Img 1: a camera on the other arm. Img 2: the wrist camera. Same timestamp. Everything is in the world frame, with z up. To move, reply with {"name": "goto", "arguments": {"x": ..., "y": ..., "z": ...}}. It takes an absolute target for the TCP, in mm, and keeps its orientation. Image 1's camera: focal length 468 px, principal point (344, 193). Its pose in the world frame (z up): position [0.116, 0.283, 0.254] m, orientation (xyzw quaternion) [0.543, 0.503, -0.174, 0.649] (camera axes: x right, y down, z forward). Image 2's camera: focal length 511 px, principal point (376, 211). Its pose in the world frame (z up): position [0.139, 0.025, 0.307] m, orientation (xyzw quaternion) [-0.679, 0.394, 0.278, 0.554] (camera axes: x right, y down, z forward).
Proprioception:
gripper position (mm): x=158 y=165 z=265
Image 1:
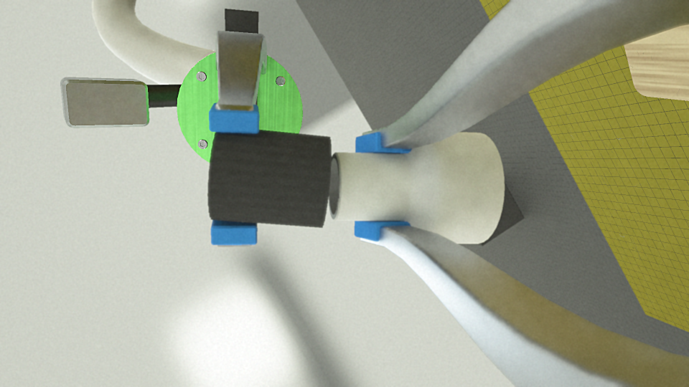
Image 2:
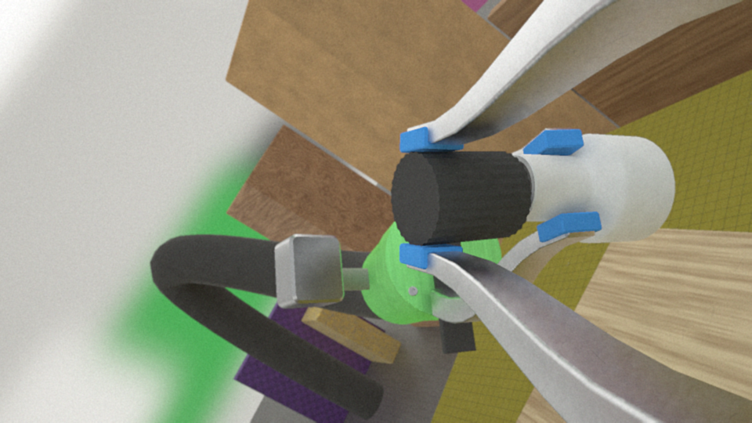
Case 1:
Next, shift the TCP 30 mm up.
{"name": "goto", "arguments": {"x": 158, "y": 165, "z": 295}}
